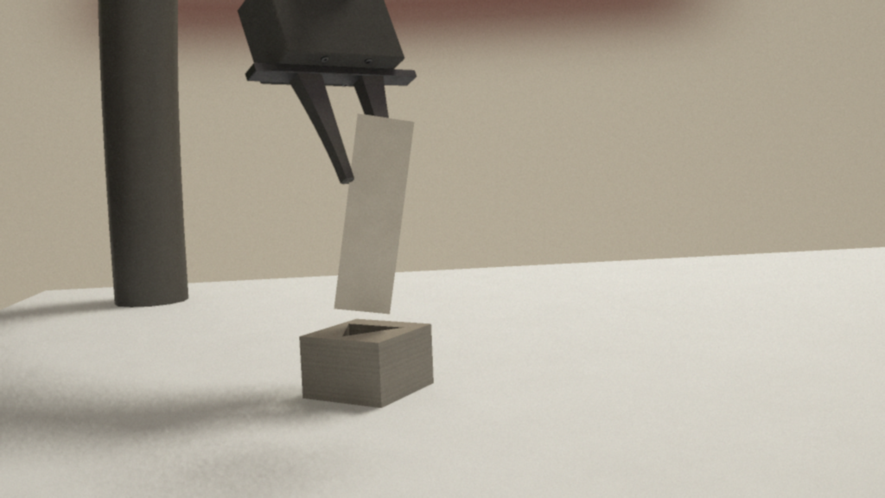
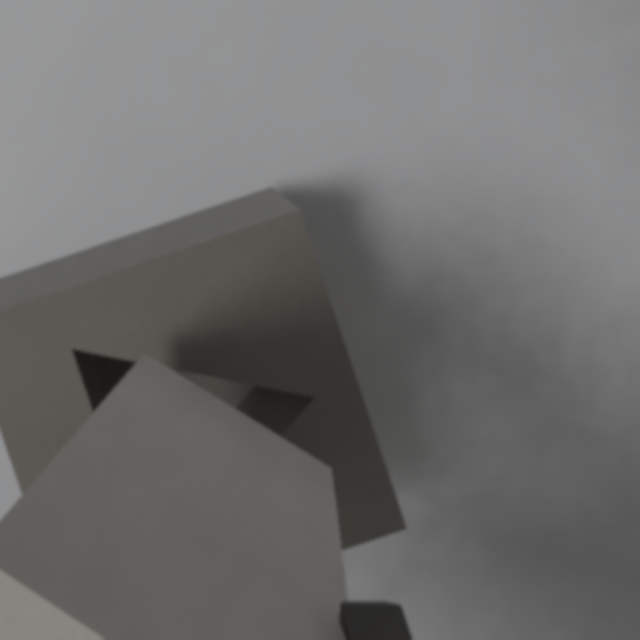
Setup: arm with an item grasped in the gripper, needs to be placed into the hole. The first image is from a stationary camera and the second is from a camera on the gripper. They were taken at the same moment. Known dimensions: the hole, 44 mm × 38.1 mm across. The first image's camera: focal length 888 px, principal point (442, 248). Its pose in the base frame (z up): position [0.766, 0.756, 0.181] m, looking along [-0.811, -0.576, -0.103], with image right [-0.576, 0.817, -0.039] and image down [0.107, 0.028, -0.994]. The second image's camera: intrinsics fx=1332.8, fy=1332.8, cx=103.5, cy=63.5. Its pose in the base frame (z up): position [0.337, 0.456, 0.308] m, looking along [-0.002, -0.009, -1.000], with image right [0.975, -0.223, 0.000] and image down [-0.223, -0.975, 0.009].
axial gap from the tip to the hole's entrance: 13.8 mm
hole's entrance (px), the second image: (179, 443)
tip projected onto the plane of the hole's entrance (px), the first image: (361, 330)
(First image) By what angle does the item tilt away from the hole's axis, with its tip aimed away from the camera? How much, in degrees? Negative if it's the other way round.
0
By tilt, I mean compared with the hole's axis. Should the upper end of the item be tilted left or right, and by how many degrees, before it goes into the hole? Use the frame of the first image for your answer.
Left, 10 degrees
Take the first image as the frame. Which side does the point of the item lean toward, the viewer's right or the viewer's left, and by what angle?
The viewer's left, 10°
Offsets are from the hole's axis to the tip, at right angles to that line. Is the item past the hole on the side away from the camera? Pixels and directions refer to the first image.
No
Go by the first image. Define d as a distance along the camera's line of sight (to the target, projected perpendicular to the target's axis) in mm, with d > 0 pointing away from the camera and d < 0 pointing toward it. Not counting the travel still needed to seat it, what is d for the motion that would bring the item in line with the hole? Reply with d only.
2.7
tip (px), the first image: (360, 308)
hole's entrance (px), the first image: (365, 329)
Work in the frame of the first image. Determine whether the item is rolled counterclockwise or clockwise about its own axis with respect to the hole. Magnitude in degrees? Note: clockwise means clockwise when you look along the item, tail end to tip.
clockwise, 19°
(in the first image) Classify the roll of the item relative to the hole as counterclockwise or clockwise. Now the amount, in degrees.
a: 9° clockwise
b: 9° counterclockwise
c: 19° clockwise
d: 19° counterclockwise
c
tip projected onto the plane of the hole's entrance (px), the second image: (199, 439)
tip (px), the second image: (205, 463)
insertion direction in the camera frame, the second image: [0.00, -0.01, 1.00]
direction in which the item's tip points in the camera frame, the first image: [-0.13, 0.99, 0.08]
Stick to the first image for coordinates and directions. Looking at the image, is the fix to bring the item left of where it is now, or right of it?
The fix is to bring it right.
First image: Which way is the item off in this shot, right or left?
It's off to the left.
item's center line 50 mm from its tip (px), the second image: (180, 544)
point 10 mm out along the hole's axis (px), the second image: (182, 460)
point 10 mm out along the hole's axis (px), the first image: (364, 313)
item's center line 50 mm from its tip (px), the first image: (369, 231)
